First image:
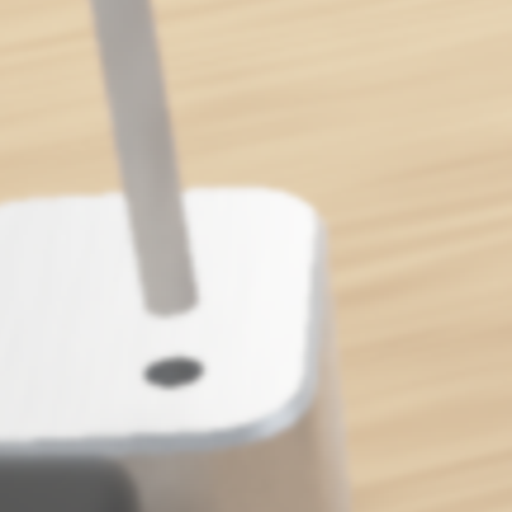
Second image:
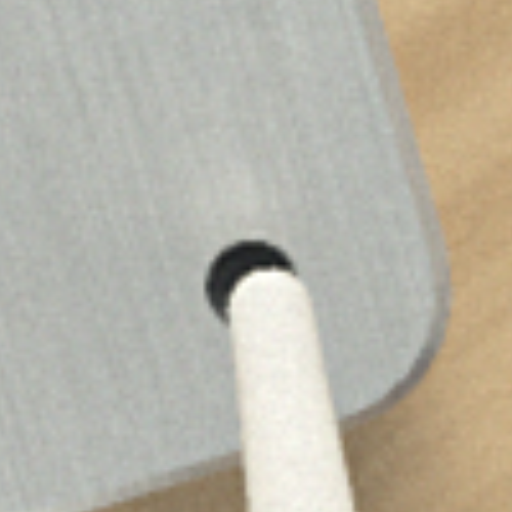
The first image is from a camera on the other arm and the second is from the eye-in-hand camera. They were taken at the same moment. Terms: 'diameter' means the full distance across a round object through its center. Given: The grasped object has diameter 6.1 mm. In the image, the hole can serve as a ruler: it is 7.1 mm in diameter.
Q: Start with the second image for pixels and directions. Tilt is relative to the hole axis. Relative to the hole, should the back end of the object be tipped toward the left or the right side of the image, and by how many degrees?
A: Toward the right side, 2 degrees
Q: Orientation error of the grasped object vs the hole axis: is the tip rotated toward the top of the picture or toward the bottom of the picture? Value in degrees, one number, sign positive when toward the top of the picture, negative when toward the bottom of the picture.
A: 0
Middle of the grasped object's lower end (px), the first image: (172, 304)
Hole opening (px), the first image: (174, 372)
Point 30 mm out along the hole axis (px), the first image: (141, 116)
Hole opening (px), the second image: (251, 285)
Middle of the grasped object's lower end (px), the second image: (270, 310)
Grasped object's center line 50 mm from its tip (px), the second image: (298, 491)
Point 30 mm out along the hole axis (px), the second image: (281, 376)
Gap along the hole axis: 8.5 mm
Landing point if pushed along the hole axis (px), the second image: (262, 287)
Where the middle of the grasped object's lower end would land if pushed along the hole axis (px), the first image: (180, 373)
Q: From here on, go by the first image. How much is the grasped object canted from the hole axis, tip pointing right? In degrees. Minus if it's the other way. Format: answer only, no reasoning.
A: +2
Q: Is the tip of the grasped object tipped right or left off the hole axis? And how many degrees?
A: Right, 2°
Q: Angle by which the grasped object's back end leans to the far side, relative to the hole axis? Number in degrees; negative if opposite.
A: +1
